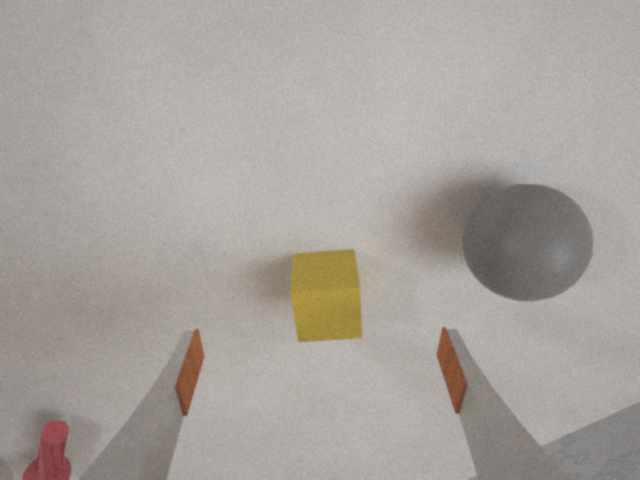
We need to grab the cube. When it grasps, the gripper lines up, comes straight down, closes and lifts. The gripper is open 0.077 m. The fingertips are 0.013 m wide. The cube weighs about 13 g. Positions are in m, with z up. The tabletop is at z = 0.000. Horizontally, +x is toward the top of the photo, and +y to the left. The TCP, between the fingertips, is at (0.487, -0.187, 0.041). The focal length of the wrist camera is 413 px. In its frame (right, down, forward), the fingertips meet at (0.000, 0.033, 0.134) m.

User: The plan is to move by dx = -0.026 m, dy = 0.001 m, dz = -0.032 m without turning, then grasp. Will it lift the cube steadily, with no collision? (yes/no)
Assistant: no
